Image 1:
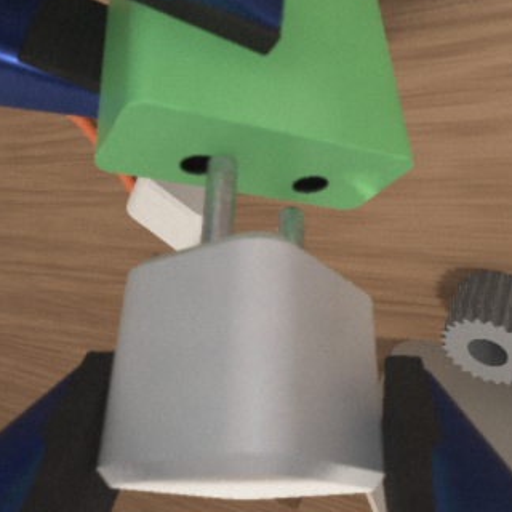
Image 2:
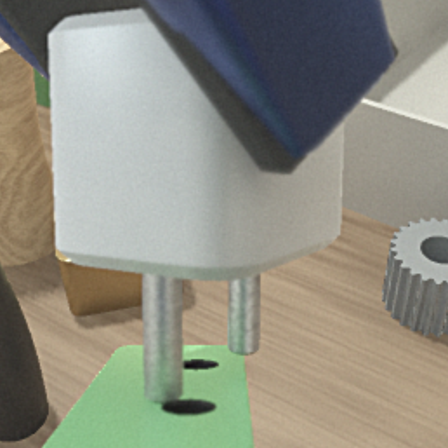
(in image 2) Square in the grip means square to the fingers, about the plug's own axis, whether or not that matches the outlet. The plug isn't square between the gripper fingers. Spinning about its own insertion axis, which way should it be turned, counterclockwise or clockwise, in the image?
clockwise
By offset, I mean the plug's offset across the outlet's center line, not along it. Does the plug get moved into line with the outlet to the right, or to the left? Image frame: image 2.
left
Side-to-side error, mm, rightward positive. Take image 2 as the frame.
2 mm
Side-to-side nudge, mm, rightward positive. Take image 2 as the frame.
-2 mm
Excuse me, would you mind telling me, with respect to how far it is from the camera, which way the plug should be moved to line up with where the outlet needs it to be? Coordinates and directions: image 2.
Nearer the camera
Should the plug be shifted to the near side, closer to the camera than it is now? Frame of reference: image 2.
Yes
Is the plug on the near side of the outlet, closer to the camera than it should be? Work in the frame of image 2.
No
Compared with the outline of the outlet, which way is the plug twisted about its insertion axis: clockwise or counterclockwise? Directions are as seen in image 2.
It's twisted clockwise.
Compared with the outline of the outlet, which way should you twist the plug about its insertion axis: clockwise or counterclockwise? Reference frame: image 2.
Twist it counterclockwise.
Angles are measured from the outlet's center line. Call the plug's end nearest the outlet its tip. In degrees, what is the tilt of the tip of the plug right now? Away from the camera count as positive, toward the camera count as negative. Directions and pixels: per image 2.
+5.6°
